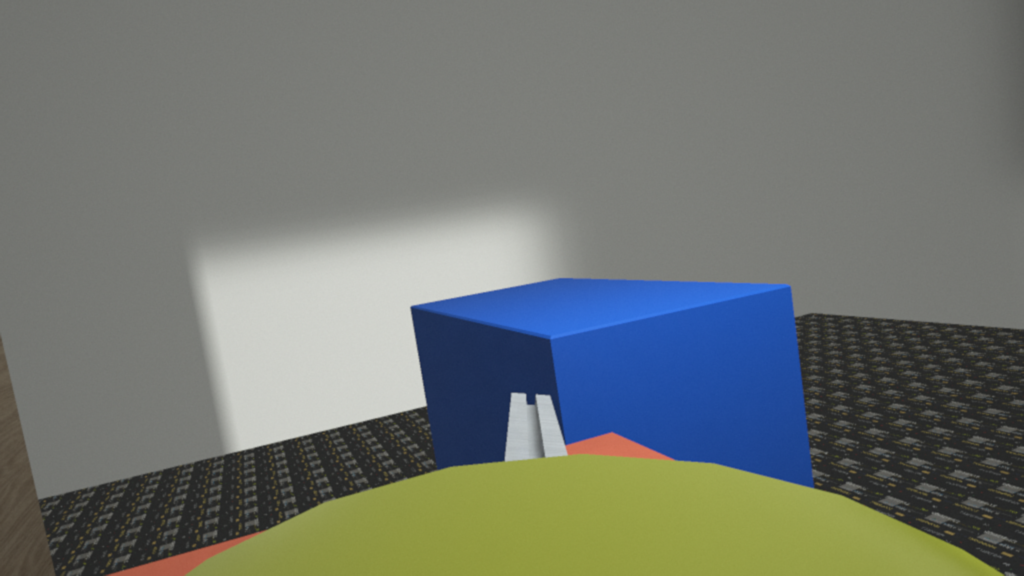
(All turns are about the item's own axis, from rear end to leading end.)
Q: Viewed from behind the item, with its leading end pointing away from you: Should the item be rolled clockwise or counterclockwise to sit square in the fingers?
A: counterclockwise

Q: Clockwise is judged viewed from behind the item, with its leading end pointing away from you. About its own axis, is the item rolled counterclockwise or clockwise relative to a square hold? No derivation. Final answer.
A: clockwise
